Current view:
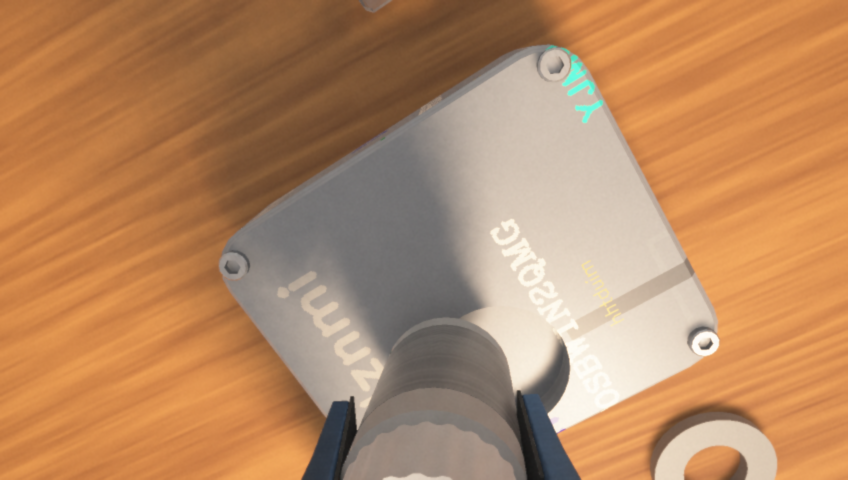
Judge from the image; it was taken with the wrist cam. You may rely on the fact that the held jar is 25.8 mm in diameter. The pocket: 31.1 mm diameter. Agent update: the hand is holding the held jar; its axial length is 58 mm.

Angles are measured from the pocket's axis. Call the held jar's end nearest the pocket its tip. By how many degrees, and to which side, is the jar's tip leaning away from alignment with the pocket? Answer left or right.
3 degrees, right
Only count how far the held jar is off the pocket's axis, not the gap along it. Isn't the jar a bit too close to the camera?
Yes
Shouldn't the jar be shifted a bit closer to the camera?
No
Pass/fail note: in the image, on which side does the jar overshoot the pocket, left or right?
Left
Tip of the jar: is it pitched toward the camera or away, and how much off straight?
Away, 8°
